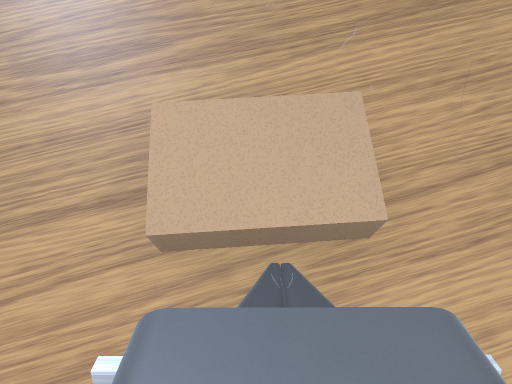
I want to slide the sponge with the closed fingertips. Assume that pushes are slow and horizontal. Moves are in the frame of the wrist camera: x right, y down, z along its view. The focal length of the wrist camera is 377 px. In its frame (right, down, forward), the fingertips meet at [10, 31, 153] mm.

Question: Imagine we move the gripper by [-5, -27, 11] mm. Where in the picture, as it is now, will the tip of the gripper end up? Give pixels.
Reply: [267, 199]

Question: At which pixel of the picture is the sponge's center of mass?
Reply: [261, 171]

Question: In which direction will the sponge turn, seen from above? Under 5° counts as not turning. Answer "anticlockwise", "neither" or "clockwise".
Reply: neither

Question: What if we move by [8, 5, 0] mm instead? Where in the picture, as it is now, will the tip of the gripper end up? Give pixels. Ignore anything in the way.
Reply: [300, 281]

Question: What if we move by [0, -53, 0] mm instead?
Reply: [280, 138]

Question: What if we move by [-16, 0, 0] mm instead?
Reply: [241, 267]

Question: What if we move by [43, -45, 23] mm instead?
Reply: [368, 162]

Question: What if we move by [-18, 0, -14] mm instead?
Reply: [232, 275]

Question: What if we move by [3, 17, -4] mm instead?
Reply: [288, 312]

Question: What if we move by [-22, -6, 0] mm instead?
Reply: [226, 253]
